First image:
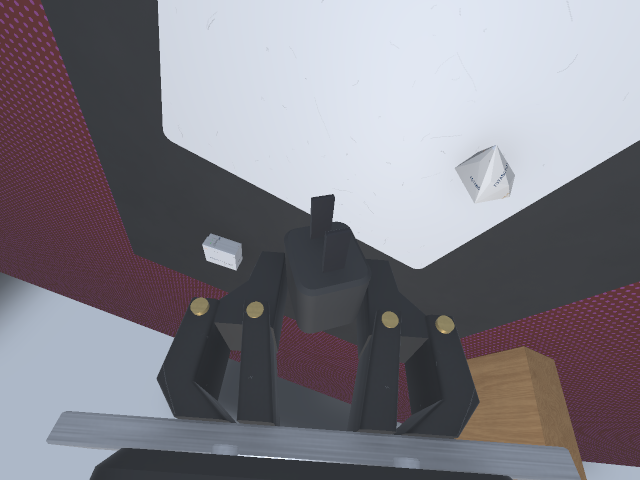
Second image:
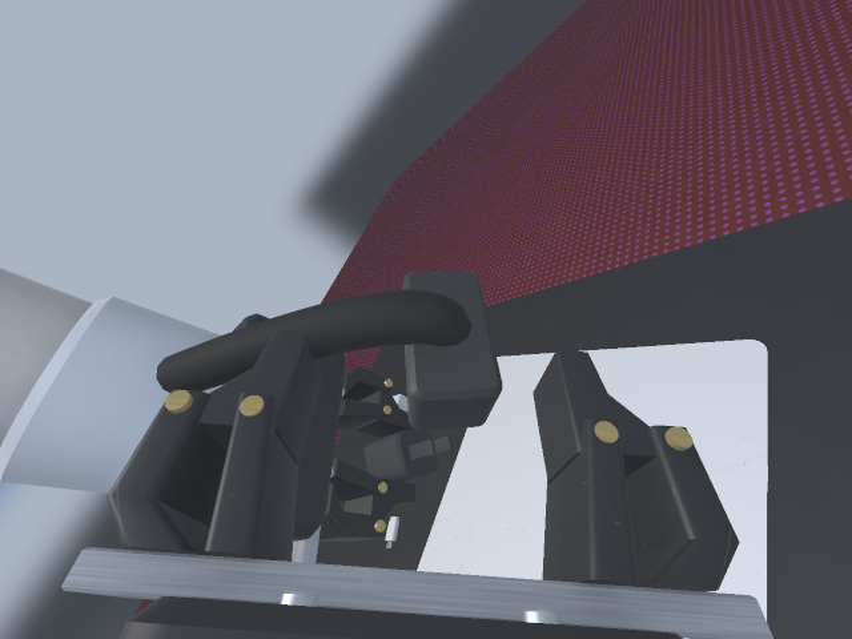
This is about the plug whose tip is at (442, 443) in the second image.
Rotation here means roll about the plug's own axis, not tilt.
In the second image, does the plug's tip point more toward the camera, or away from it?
toward

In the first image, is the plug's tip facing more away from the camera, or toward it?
toward

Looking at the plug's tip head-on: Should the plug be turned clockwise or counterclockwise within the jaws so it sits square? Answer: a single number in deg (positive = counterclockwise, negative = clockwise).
-20

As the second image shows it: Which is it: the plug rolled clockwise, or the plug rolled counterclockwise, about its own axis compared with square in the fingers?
counterclockwise

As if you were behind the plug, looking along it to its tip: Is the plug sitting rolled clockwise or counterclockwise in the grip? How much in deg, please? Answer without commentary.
20 degrees clockwise

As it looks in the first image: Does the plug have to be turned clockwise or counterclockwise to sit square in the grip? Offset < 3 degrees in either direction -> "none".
clockwise
